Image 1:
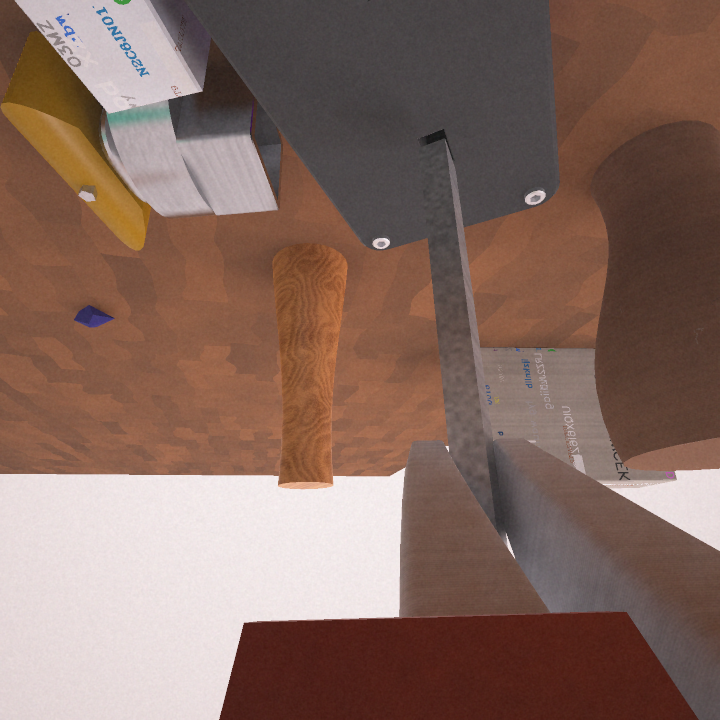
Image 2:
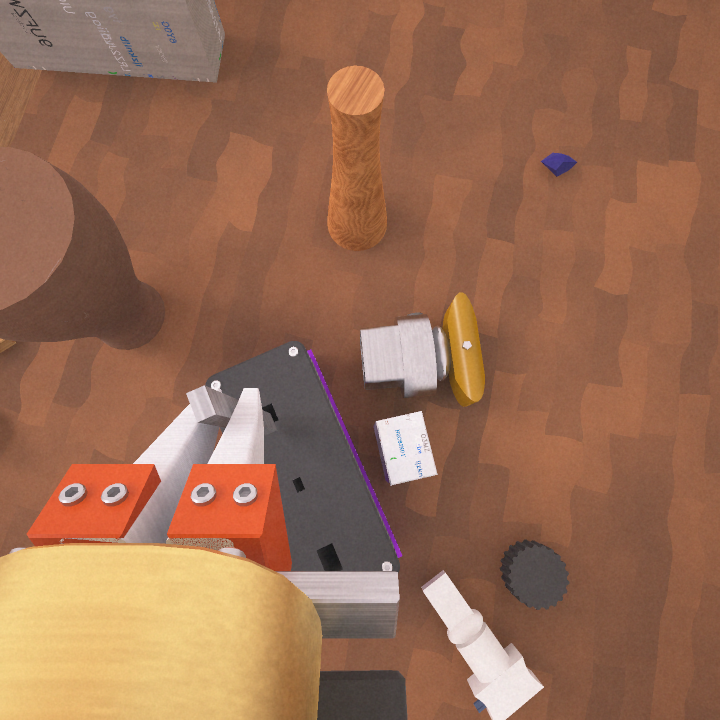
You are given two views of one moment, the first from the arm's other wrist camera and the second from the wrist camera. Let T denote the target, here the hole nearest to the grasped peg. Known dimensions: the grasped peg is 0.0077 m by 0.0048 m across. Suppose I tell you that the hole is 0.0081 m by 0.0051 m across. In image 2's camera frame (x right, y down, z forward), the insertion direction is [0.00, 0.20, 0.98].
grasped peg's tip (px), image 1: (437, 158)
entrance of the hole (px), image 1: (436, 150)
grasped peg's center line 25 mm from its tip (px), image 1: (451, 275)
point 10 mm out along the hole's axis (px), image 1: (441, 189)
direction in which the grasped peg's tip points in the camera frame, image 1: [-0.02, -0.92, 0.39]
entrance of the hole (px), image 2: (269, 414)
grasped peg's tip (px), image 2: (268, 424)
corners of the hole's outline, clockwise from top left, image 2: (260, 408), (271, 403), (278, 420), (267, 425)
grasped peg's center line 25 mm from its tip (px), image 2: (255, 420)
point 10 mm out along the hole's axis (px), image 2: (264, 412)
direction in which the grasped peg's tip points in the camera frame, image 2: [0.00, 0.20, 0.98]
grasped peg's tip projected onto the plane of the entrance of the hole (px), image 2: (271, 425)
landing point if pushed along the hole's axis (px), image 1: (434, 129)
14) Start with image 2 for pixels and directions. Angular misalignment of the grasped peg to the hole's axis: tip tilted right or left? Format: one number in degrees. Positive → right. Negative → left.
0.0
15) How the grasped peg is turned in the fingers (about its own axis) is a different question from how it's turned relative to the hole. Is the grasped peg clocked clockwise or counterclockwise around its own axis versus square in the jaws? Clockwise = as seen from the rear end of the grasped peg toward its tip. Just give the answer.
counterclockwise
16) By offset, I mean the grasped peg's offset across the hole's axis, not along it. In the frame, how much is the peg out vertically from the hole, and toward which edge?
5 mm, toward the bottom edge
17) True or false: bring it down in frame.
False
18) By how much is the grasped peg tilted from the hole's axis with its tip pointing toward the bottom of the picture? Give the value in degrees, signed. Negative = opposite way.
0.0
